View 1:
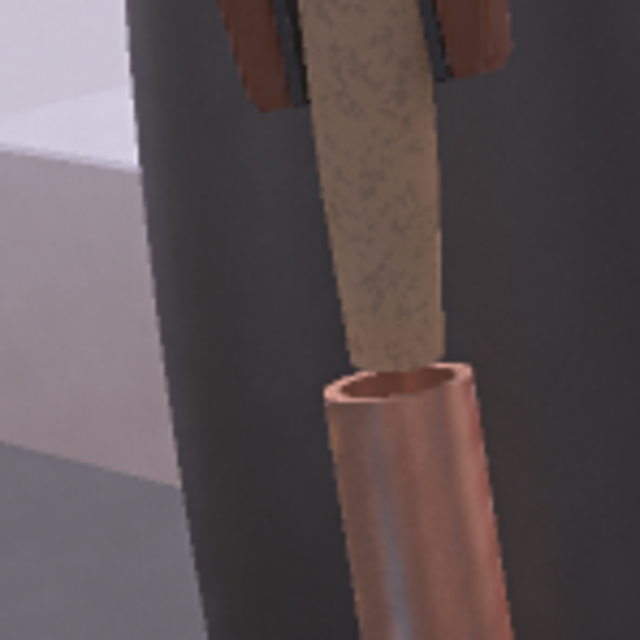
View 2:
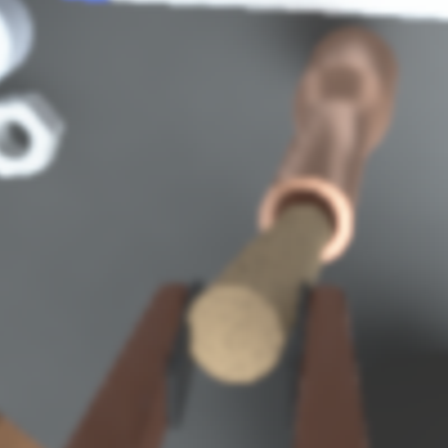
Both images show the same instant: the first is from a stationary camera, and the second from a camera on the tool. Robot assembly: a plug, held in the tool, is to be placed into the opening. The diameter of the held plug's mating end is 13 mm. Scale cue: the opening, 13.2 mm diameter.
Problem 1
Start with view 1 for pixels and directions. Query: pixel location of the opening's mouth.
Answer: (397, 382)
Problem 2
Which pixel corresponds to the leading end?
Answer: (397, 356)
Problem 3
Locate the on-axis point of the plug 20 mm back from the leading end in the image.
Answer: (380, 183)
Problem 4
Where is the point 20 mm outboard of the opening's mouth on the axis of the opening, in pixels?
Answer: (370, 205)
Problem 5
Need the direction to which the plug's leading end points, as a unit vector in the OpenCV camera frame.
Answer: [0.09, 0.95, 0.29]
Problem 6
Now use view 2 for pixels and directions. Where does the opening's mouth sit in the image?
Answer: (305, 220)
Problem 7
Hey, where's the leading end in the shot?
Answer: (303, 232)
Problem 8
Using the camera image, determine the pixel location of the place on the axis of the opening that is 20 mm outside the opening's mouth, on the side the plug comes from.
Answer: (288, 272)
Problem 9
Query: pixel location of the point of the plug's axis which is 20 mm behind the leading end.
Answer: (275, 273)
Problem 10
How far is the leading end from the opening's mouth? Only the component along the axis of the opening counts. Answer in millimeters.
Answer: 2.6 mm
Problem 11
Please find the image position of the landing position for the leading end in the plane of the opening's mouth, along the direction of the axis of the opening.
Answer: (305, 226)
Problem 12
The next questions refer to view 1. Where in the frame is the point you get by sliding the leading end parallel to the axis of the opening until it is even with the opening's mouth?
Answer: (400, 379)
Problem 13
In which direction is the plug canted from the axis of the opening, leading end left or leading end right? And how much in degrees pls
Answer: 3° left
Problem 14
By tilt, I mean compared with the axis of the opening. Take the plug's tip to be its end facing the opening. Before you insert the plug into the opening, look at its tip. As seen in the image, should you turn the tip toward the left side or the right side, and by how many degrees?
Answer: The right side, 3 degrees
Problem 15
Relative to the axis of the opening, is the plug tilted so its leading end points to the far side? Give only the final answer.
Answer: Yes
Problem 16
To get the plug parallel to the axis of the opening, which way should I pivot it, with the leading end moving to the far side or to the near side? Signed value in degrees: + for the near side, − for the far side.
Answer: 7
